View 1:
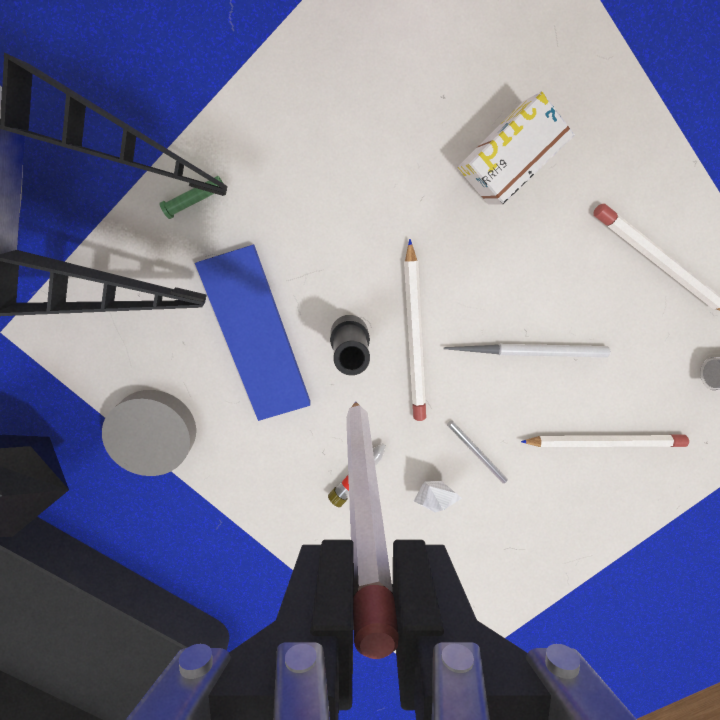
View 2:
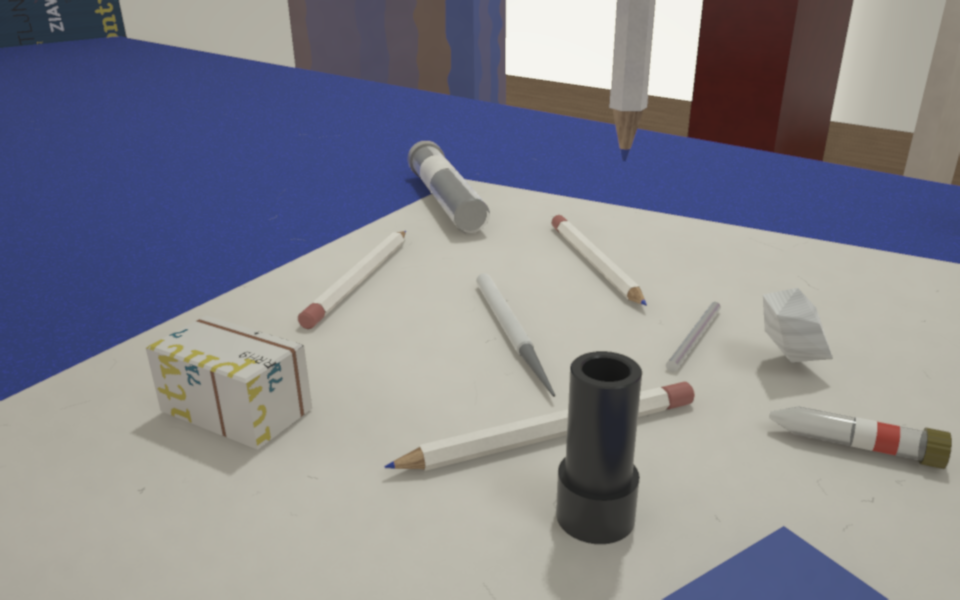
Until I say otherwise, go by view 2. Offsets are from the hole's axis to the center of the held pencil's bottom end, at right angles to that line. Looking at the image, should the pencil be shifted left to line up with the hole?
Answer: Yes
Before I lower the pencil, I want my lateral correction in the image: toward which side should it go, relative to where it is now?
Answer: The left.
